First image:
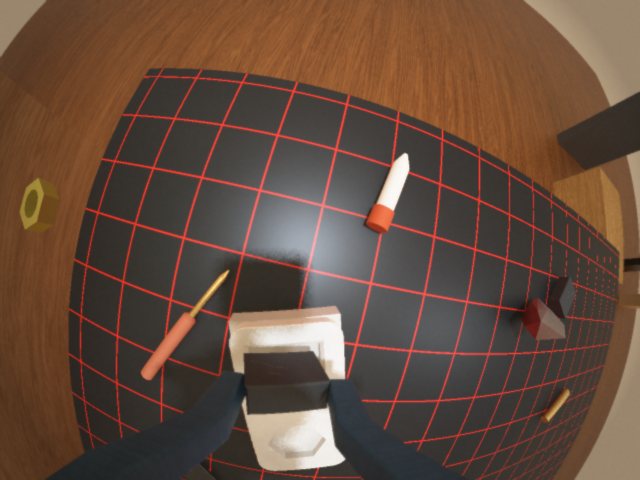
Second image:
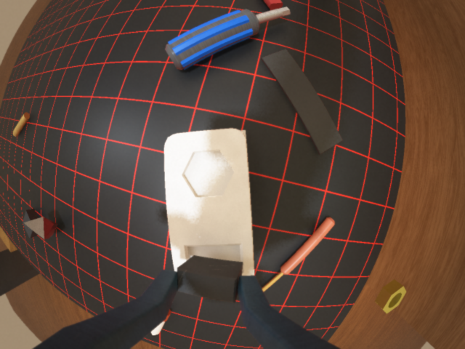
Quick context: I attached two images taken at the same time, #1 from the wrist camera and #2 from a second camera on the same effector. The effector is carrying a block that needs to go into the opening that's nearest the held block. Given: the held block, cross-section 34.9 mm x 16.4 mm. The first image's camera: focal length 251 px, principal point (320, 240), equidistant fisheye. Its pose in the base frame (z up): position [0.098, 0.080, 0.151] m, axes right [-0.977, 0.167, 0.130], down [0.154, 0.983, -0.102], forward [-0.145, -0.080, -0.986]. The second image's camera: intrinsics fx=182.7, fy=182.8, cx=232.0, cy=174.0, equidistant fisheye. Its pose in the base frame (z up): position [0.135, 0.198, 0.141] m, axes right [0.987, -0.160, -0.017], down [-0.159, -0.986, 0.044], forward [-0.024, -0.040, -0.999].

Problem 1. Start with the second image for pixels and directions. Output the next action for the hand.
Tilt the block's tail end 9 deg right, pivoting on its leading end. Twist it 7 deg counterclockwise, as seen from its tail end. Shift the block 4 mm left and 3 mm to the near side. Then push it straight in.
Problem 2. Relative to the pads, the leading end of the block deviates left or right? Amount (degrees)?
14 deg right
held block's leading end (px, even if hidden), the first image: (278, 365)
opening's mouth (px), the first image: (285, 363)
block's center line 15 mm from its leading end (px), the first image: (283, 381)
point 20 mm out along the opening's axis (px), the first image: (286, 383)
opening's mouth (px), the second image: (213, 260)
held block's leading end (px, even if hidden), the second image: (217, 269)
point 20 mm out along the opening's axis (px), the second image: (210, 271)
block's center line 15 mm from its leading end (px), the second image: (211, 277)
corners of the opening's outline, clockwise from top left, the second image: (186, 247), (239, 246), (241, 271), (190, 271)
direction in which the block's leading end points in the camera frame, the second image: [0.17, 0.13, 0.98]
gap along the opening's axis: 8 mm
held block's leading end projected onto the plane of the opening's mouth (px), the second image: (218, 264)
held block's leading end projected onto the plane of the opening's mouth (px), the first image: (278, 358)
